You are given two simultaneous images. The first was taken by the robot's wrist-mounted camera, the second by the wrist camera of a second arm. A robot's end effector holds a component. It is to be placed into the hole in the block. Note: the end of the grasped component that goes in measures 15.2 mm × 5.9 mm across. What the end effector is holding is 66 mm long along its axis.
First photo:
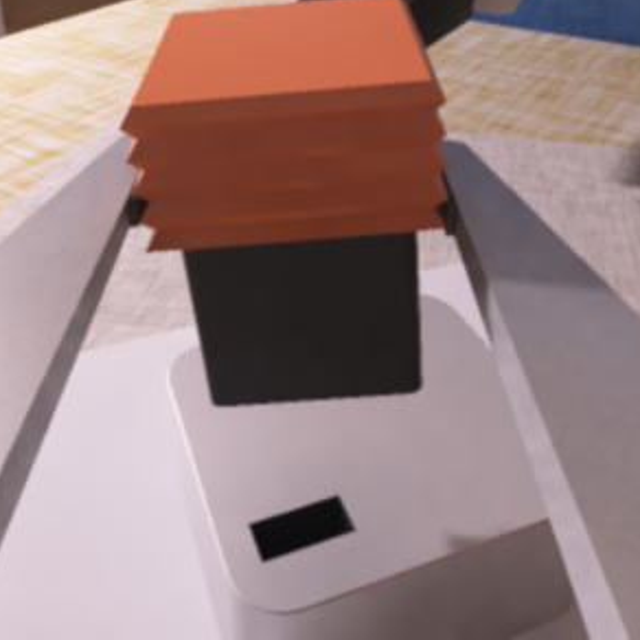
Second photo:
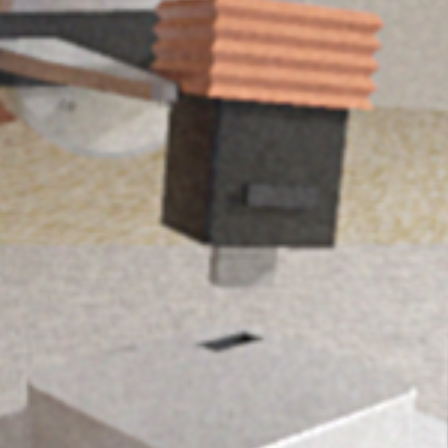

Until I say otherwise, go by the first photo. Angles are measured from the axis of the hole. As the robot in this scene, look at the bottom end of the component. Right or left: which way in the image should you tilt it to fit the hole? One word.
left
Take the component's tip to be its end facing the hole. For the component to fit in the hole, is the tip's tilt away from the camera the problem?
Yes
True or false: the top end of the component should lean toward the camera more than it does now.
False
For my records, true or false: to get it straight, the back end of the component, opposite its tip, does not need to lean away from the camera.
False
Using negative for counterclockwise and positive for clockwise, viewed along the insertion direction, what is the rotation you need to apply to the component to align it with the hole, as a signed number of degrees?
-20°
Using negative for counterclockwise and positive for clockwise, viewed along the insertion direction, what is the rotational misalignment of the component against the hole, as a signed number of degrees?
+20°
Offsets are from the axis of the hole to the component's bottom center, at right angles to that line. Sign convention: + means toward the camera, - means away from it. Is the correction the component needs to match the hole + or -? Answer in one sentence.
The correction is +.
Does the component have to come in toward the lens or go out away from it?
in
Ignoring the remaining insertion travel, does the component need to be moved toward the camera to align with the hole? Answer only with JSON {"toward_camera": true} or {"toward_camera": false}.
{"toward_camera": true}
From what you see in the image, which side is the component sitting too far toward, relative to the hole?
The right
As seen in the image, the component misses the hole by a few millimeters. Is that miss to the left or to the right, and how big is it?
To the right, 3 mm
